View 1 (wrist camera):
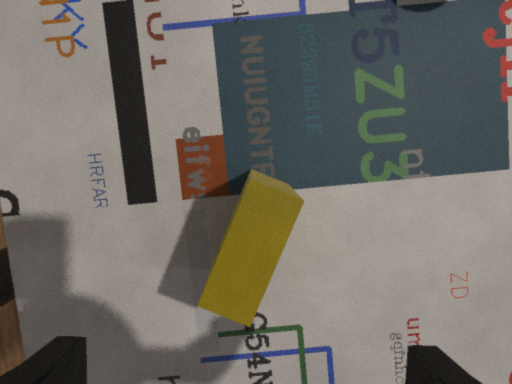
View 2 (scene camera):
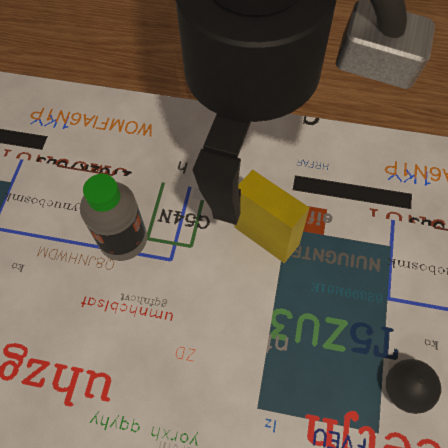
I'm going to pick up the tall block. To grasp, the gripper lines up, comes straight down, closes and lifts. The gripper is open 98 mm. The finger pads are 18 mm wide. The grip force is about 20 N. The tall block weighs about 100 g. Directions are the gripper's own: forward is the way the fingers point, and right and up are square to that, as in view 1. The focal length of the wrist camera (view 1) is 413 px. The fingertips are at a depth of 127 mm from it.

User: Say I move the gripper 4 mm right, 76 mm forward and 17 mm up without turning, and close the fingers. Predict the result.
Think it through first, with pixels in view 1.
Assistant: Open fingertips: (158, 249) and (359, 255)
Their height above the table: 54 mm
Way in: clear.
The fingers overlap it by 23 mm from their tips.
Width at the pads: 32 mm
Once gripped, the pads press on it head-on.
Weight: about 100 g
Center of mass: (250, 235), 6 mm horizontally from the middle of where it's gripped
The pads can hold that.
Answer: It's held firmly, and lifts cleanly.

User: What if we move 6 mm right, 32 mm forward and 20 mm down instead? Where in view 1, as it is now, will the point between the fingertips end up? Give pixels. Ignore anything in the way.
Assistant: (261, 372)

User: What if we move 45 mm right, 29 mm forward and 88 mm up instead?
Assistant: (380, 92)

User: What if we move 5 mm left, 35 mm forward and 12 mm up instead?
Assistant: (235, 290)

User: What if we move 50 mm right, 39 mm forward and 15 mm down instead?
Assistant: (369, 354)

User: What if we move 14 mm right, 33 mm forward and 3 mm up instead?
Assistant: (285, 317)

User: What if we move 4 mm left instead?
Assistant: (234, 368)
